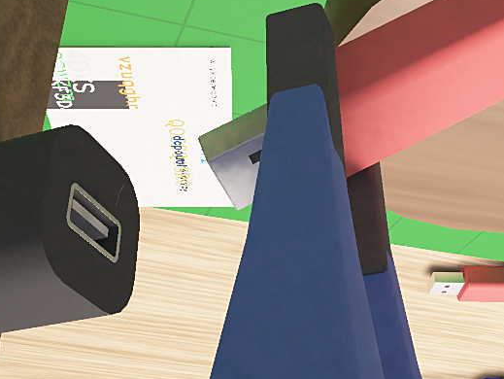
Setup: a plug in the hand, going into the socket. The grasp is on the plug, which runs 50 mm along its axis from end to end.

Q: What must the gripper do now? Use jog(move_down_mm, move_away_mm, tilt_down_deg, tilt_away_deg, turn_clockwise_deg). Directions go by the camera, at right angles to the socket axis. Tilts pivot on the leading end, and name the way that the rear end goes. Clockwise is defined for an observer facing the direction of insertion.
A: jog(3.0, 5.1, 14, -16, -2)
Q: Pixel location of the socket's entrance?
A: (95, 223)
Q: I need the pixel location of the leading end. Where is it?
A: (217, 175)
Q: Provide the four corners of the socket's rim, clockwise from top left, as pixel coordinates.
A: (74, 186), (118, 226), (115, 258), (68, 220)
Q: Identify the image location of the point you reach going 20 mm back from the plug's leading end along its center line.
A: (356, 106)
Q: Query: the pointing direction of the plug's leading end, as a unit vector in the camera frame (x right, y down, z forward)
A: [-0.90, 0.44, -0.04]
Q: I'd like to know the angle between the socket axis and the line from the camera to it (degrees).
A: 60
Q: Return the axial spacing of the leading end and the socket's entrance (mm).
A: 21.4
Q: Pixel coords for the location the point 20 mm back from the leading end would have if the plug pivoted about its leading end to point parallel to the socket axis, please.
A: (368, 142)
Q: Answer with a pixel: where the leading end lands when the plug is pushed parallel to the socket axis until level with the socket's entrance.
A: (72, 206)
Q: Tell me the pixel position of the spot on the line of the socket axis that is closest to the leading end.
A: (235, 194)
